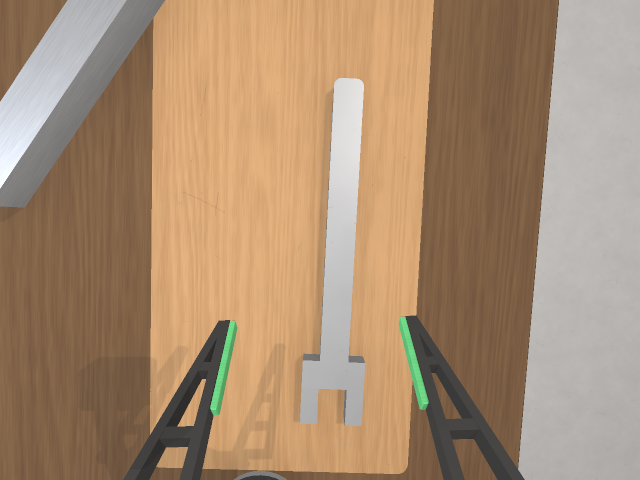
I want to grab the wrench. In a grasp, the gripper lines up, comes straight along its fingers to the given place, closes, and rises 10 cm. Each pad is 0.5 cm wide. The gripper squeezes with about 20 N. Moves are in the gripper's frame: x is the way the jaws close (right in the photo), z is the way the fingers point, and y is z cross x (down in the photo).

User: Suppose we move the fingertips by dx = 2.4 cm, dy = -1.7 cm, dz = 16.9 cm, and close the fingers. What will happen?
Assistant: It swings in the fingers, since they grip too far from its center of mass.

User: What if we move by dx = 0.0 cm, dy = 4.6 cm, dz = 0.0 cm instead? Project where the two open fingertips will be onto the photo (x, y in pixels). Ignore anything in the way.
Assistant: [252, 382] and [386, 378]

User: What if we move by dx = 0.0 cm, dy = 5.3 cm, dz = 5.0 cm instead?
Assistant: [264, 312] and [371, 309]

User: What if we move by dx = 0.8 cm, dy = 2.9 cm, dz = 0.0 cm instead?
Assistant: [264, 362] and [408, 358]

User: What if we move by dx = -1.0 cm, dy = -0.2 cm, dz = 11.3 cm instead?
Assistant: [250, 184] and [349, 182]

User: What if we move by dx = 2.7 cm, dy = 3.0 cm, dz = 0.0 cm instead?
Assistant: [305, 362] and [448, 359]

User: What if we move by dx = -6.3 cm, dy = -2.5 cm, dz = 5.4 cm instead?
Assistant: [118, 205] and [255, 202]

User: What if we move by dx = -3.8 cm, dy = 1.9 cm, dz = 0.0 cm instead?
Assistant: [159, 352] and [309, 348]
